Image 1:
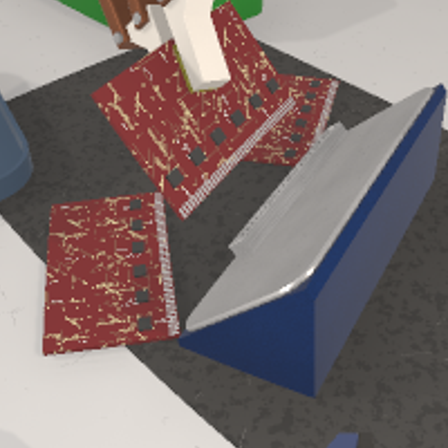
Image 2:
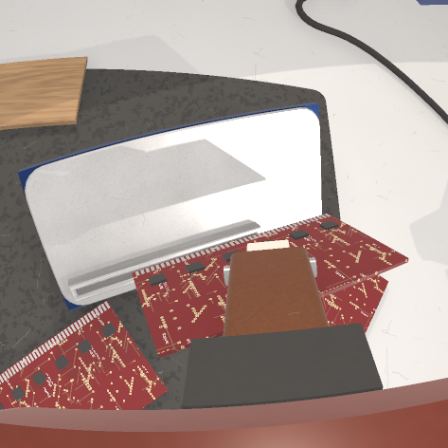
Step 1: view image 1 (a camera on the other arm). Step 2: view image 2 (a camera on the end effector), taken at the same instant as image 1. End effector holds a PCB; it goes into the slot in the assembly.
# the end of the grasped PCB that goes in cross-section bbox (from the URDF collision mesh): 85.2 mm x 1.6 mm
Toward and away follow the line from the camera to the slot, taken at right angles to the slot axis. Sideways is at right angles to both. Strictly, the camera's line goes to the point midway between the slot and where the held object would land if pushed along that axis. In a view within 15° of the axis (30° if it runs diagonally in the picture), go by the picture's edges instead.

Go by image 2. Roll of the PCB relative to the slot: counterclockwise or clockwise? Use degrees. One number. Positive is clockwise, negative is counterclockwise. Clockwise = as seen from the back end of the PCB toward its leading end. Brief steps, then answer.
Across its leading end, its midline runs from x=137, y=272 to x=323, y=215
Matched to the slot, that would run from x=137, y=272 to x=323, y=215
So it's rolled about 0°
Answer: 0
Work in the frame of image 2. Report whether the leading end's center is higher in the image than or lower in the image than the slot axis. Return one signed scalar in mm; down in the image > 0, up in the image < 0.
-14.8
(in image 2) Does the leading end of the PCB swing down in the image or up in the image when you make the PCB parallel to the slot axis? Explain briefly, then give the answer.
Leading end at x=236, y=241
10 mm back along its center line: x=246, y=251
If it were straight, that would be at x=246, y=252
The difference has a component of 1.7 px up in the image
At about 2.34 px/mm, that's 1.7 / 2.34 = 0.7 mm
Its back end leans asin(0.7 / 10) = 4° that way, so its leading end points down in the image
Answer: Up
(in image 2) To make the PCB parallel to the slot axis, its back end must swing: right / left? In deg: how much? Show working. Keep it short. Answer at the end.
Leading end at x=236, y=241
10 mm back along its center line: x=246, y=251
If it were straight, that would be at x=246, y=252
The difference has a component of 0.1 px left
At about 2.54 px/mm, that's 0.1 / 2.54 = 0.0 mm
Its back end leans asin(0.0 / 10) = 0° that way
Answer: 0 deg
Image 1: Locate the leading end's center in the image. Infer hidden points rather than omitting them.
x=245, y=155
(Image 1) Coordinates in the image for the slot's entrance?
x=289, y=176
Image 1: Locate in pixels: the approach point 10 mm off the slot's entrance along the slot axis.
x=274, y=158
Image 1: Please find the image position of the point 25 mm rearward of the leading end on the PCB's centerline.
x=207, y=100
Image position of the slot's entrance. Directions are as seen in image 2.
x=168, y=263
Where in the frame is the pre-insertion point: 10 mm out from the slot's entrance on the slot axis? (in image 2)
x=174, y=274
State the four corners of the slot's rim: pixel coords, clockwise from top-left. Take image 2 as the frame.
x=76, y=290, x=256, y=233, x=256, y=239, x=79, y=296
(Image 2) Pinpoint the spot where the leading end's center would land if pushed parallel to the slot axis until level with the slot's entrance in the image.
x=218, y=221
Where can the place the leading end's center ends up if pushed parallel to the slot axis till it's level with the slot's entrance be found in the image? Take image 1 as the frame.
x=281, y=200
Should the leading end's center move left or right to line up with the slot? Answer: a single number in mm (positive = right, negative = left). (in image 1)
8.0
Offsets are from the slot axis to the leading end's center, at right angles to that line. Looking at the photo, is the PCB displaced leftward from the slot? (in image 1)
Yes
